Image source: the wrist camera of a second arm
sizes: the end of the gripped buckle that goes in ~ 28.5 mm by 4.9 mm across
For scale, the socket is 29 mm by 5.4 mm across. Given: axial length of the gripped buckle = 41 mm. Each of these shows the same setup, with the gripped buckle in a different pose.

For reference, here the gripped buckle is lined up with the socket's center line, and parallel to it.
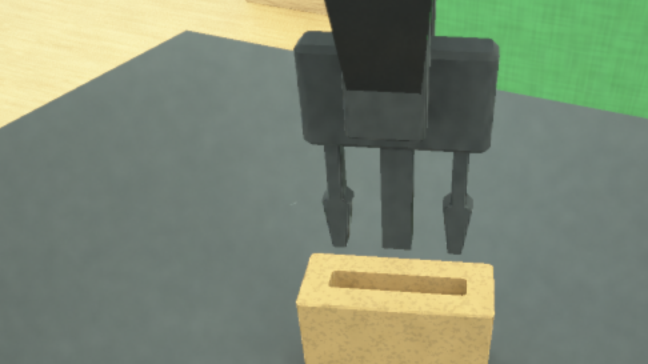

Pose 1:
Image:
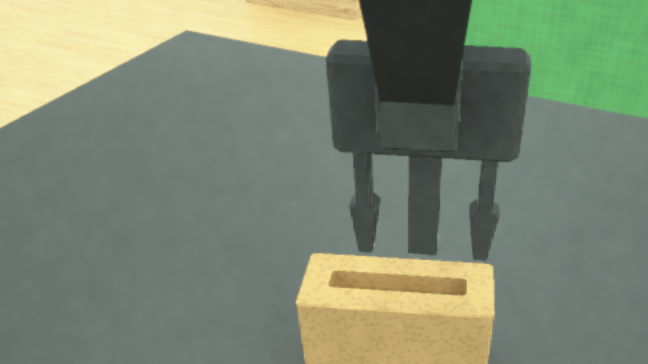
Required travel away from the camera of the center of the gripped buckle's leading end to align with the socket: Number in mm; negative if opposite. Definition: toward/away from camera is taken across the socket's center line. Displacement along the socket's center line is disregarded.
0.1

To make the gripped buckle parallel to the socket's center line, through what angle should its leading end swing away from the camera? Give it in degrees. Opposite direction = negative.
-1
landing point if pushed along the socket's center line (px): (422, 283)
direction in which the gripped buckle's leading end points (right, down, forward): [-0.01, 0.75, 0.66]

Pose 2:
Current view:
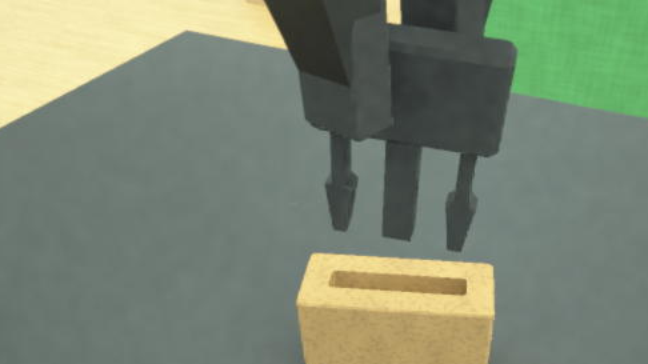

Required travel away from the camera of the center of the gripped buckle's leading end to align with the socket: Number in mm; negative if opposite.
0.0

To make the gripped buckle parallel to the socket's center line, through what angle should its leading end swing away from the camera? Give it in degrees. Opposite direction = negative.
-5
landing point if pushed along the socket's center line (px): (398, 282)
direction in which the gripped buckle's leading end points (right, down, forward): [-0.06, 0.70, 0.71]

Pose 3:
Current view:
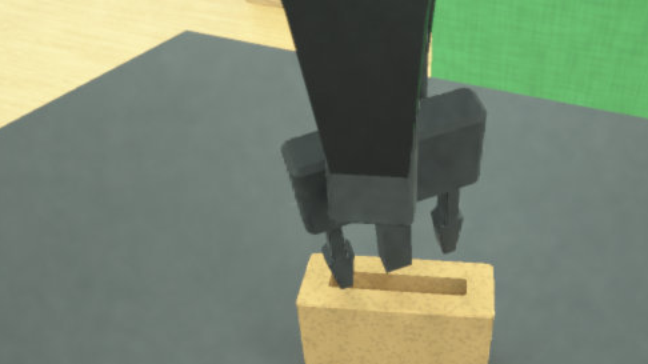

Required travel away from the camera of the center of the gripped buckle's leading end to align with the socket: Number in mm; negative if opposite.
-2.4

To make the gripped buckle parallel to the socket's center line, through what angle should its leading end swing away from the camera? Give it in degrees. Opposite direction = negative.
-19
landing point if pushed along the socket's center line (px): (395, 275)
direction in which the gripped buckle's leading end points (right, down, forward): [0.02, 0.50, 0.86]

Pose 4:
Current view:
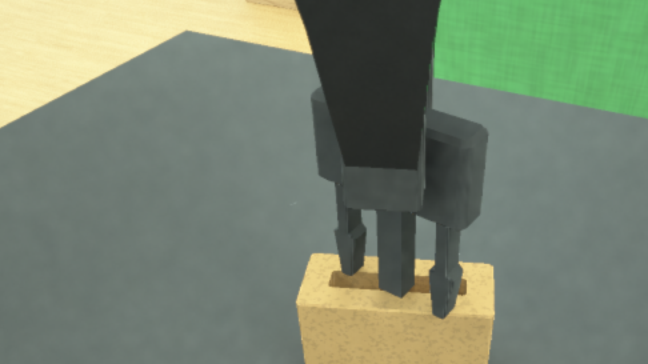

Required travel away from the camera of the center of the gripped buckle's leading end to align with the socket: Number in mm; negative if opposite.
2.2

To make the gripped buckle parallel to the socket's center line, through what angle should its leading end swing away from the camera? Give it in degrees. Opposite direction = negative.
0
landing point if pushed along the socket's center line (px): (396, 289)
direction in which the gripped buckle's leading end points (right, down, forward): [-0.01, 0.76, 0.65]

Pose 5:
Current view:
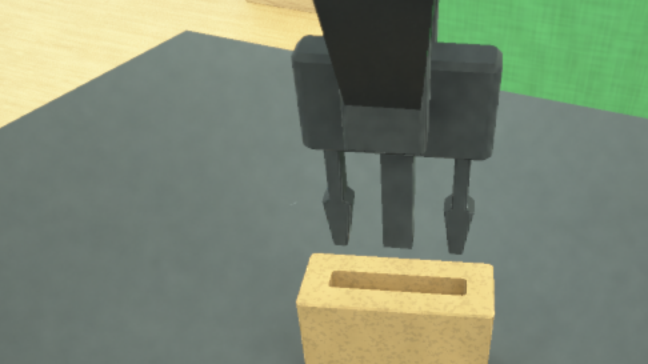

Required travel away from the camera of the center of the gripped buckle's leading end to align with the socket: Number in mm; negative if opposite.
0.0

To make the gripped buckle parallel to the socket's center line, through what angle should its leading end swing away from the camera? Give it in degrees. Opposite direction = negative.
-5
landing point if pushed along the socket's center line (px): (399, 282)
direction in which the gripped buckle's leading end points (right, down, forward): [-0.01, 0.70, 0.72]

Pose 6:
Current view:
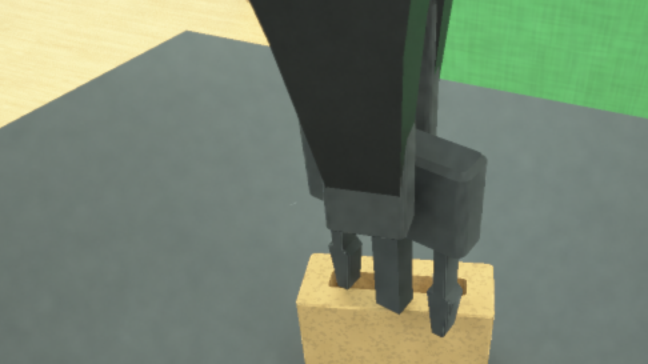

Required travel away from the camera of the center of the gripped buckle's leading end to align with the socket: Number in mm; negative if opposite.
6.9

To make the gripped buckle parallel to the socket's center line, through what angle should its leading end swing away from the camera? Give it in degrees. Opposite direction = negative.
-5
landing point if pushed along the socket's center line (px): (394, 305)
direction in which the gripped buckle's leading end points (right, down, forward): [0.00, 0.70, 0.72]

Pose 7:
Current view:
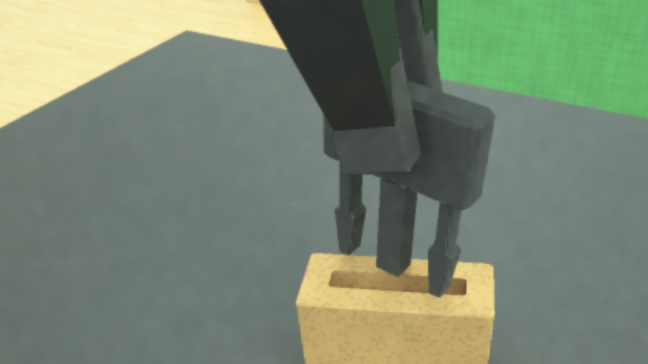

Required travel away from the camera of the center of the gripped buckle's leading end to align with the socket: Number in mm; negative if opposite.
-3.8

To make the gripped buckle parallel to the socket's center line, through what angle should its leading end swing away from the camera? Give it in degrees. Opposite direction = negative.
0
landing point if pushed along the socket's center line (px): (393, 270)
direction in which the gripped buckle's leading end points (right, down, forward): [-0.07, 0.76, 0.64]
